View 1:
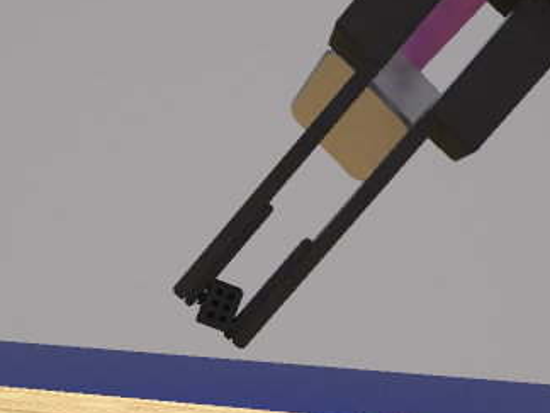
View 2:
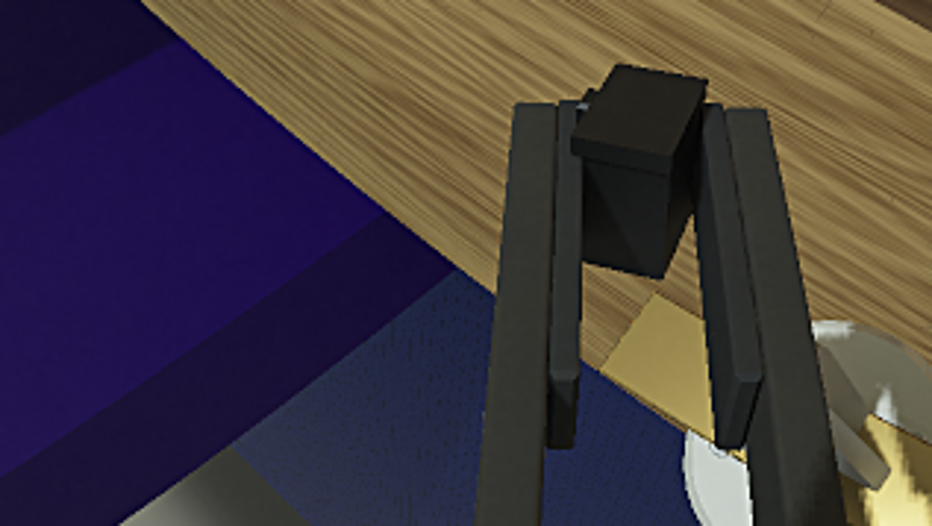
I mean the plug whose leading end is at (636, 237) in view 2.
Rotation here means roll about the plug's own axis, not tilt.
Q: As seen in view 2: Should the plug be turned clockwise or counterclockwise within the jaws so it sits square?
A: counterclockwise
